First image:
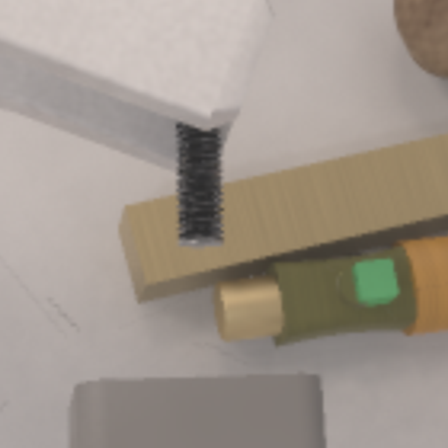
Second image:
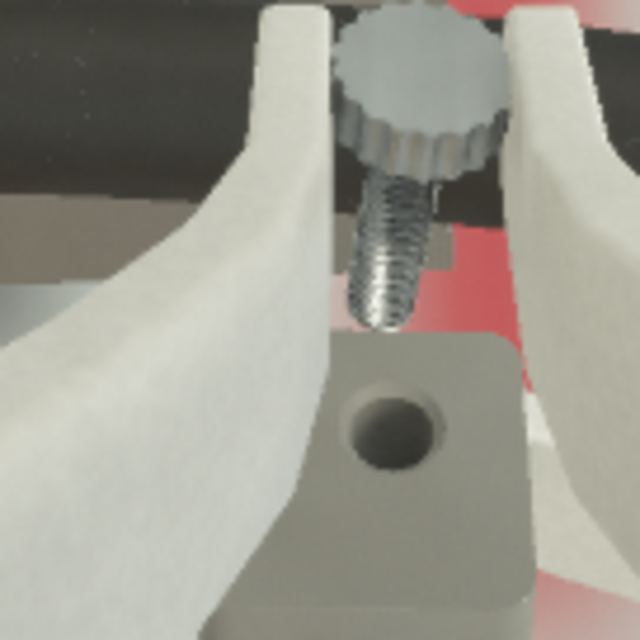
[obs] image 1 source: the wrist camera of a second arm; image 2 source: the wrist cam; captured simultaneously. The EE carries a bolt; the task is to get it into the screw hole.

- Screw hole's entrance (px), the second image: (391, 426)
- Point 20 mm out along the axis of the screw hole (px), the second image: (394, 198)
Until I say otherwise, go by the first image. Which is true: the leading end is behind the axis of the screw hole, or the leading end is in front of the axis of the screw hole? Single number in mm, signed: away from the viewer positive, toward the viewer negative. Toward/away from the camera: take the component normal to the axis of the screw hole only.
+0.7
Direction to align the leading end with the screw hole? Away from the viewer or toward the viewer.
Toward
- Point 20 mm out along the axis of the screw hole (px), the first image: (207, 149)
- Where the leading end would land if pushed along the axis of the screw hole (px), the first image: (208, 392)
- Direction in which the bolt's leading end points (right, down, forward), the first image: [0.02, 1.00, -0.09]
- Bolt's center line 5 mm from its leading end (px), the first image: (199, 183)
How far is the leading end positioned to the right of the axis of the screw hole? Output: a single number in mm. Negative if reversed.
-1.0
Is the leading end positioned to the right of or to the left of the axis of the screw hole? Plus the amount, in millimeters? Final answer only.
1.0 mm left
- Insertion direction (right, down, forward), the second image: [0.02, 0.79, 0.61]
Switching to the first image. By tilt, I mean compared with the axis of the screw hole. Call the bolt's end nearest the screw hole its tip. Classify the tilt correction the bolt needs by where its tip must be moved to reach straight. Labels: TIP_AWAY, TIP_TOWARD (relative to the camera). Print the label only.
TIP_TOWARD
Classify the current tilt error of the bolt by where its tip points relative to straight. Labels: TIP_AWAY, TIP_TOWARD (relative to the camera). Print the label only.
TIP_AWAY
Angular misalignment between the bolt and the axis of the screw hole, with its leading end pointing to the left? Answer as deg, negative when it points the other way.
+1.9
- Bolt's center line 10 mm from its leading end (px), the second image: (402, 182)
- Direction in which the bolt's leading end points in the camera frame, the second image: [-0.10, 0.80, 0.59]
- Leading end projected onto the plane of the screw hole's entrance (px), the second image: (378, 438)
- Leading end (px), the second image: (379, 305)
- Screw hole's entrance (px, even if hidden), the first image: (220, 391)
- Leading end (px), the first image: (201, 244)
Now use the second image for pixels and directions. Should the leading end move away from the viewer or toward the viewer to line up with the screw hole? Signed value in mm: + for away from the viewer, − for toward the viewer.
+0.9
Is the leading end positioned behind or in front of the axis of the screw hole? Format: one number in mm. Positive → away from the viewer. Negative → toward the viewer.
-0.9
